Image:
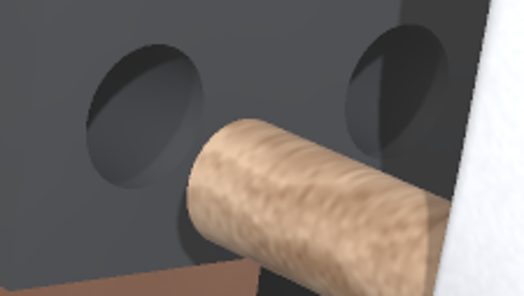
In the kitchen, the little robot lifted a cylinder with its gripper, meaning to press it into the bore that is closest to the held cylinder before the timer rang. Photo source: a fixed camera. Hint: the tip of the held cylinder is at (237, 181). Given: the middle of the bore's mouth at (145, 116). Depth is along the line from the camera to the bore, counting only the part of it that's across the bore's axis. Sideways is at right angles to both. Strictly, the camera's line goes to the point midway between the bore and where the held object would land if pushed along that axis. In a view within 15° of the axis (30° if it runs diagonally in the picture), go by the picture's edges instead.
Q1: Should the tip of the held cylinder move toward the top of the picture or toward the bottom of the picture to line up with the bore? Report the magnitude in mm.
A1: 1.5 mm up
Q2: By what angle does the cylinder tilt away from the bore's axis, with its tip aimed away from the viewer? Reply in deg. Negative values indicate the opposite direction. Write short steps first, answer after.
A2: If it were straight, the cylinder would be seen about 46° from end-on
It's seen about 46° from end-on
Its tail end leans 46 - 46 = 0°
Answer: 0
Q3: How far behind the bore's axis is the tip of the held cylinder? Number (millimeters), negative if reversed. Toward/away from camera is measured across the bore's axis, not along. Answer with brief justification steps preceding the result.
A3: Tip at (237, 181), bore at (145, 116)
Gap along the axis ≈ 7.6 mm
Pushed straight in, it lands at (171, 150)
Its miss has a component of 37.6 px away from the viewer
Scale that way ≈ 9.72 px/mm
Offset = 37.6 / 9.72 = 3.9 mm
Answer: 3.9
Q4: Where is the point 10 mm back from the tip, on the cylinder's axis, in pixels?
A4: (330, 224)
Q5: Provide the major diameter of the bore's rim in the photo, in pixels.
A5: 151
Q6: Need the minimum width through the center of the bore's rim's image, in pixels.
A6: 110
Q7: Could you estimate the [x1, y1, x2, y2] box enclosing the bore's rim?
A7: [85, 44, 203, 188]
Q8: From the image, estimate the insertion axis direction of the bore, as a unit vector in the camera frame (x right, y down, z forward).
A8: [-0.57, -0.25, 0.79]
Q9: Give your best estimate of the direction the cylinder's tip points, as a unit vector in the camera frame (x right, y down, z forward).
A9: [-0.57, -0.25, 0.79]
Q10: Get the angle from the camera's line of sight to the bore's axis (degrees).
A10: 43
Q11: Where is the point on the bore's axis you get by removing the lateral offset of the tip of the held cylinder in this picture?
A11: (212, 146)
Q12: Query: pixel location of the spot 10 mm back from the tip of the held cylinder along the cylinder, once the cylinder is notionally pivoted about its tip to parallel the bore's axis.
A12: (330, 224)
